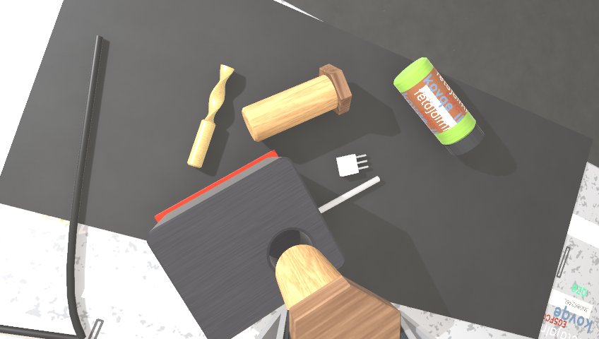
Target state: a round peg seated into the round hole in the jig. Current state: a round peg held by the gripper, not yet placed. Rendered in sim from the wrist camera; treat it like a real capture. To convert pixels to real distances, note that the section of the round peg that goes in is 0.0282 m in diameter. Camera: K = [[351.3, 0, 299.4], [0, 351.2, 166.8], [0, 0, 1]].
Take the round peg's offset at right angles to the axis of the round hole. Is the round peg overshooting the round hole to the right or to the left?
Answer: left
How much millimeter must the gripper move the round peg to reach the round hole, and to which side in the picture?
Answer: 2 mm to the right
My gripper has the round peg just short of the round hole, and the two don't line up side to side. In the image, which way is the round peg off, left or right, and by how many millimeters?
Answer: Left, 2 mm
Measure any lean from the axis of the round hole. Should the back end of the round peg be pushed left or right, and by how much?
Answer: Right, 2°
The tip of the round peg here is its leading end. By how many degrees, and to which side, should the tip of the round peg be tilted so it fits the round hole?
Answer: 2° to the left
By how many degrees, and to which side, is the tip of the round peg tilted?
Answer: 2° to the right
